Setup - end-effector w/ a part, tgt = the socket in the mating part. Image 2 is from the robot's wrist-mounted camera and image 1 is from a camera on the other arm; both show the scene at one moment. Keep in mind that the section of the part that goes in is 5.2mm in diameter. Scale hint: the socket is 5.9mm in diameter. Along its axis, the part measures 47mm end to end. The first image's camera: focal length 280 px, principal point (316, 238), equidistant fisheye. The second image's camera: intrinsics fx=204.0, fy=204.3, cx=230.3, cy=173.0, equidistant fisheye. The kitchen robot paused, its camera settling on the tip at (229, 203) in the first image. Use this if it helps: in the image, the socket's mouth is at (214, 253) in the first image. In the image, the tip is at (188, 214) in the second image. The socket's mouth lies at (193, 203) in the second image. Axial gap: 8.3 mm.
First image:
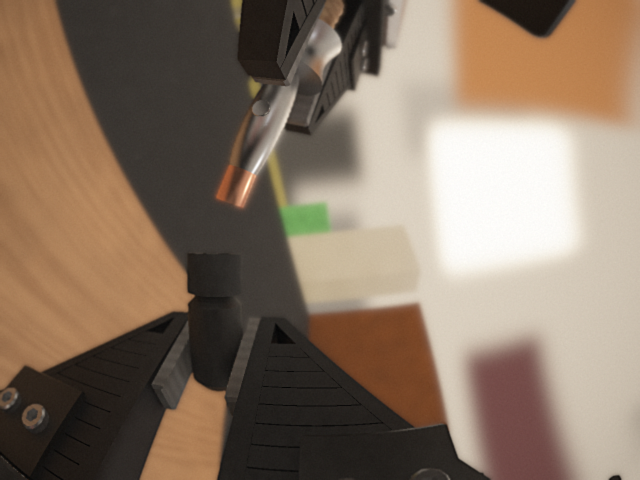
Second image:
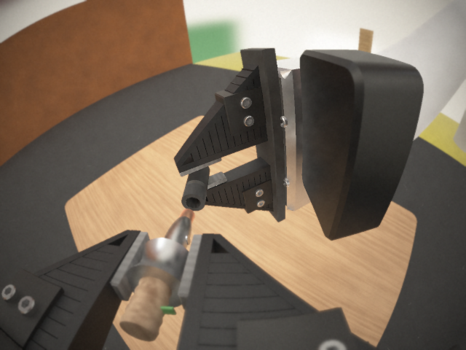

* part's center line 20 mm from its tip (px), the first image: (274, 98)
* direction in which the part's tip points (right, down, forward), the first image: [-0.36, 0.93, 0.01]
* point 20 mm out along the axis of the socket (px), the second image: (184, 245)
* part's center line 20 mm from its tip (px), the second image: (172, 248)
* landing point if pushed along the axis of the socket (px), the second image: (191, 198)
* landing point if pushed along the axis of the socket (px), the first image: (227, 253)

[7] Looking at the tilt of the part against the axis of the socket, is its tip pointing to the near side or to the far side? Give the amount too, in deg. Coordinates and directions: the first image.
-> 9.5° to the far side

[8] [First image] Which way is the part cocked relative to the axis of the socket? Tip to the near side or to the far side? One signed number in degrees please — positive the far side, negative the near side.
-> 9.5

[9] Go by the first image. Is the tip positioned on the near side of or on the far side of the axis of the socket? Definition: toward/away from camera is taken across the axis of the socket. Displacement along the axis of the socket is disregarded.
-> near side

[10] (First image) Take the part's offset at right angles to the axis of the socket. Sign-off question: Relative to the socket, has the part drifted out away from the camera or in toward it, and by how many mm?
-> In toward the camera, 0.9 mm

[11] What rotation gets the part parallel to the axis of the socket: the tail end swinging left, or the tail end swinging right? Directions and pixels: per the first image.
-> left

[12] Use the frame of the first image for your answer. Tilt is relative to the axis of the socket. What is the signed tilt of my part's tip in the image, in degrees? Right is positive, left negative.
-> -17.8°

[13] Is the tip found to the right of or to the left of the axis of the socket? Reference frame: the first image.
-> right

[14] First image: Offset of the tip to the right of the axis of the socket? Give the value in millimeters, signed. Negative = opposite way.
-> 2.2

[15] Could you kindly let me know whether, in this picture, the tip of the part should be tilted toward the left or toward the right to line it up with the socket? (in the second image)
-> The tip should be tilted toward the left.
